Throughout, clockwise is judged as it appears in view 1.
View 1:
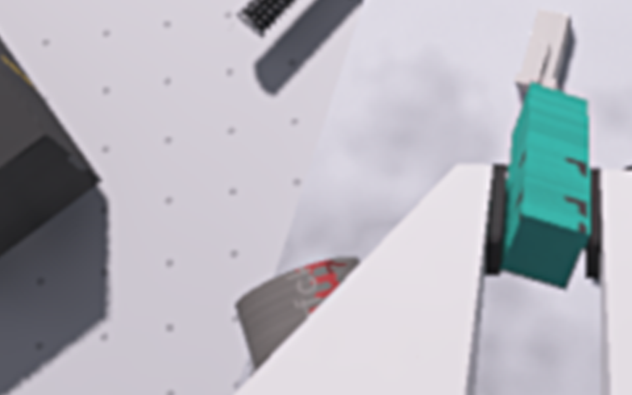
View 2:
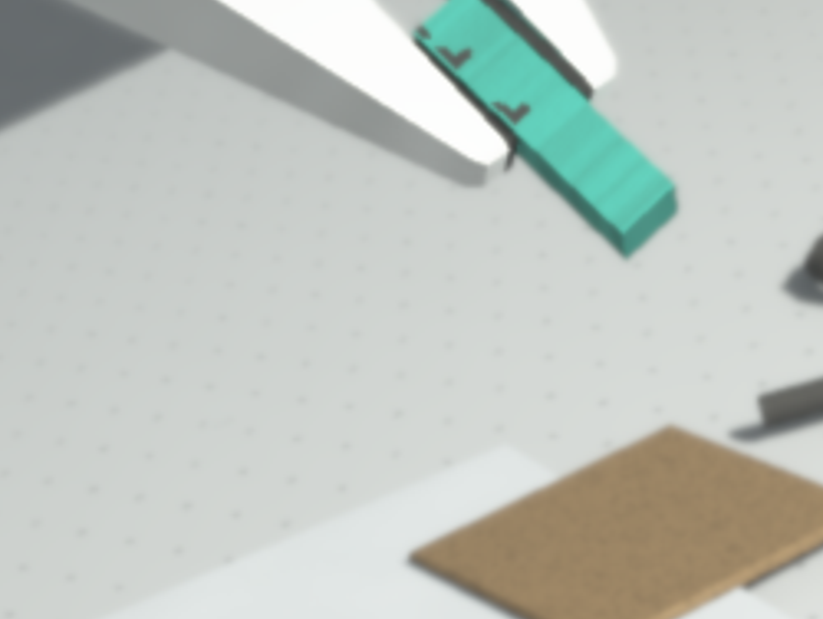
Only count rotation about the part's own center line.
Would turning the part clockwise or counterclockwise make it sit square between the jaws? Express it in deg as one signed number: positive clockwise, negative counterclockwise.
-17.2
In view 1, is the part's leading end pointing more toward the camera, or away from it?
away
